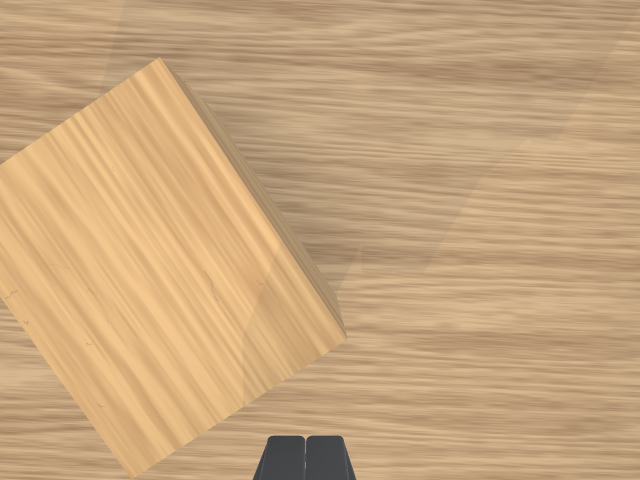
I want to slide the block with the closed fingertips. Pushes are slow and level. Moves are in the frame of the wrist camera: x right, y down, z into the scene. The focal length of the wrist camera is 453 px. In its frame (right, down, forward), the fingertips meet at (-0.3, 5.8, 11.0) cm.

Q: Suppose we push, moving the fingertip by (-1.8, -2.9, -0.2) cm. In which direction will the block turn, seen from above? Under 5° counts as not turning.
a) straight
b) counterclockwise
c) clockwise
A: a

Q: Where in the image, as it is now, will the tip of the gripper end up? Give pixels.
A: (228, 363)

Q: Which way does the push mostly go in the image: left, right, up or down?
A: up

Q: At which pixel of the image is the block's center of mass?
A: (180, 261)
